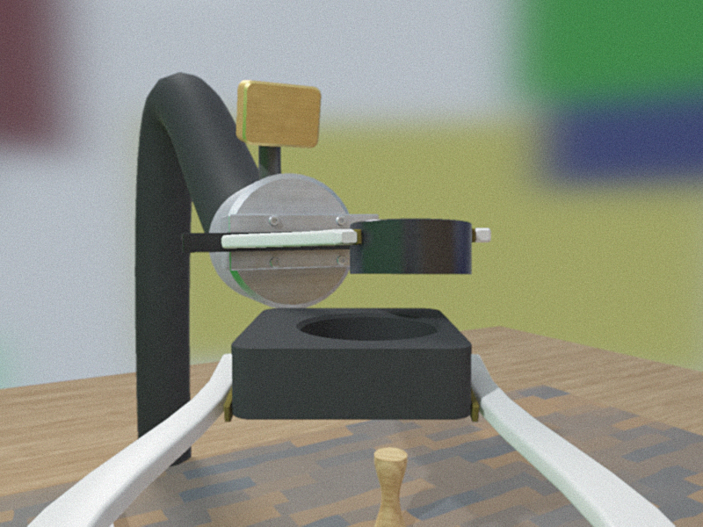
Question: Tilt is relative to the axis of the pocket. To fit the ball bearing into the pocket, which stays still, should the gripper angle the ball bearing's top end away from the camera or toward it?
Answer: Angle the top end 6 degrees toward the camera.

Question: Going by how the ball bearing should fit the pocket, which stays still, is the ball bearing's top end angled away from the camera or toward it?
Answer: The top end is angled 6 degrees away from the camera.

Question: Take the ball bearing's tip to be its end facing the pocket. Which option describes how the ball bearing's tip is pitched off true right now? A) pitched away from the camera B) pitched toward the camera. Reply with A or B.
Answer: B

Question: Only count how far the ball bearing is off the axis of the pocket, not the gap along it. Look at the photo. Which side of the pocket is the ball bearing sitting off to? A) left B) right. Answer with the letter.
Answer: B

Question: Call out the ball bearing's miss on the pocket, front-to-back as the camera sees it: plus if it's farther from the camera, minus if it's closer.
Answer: +18 mm
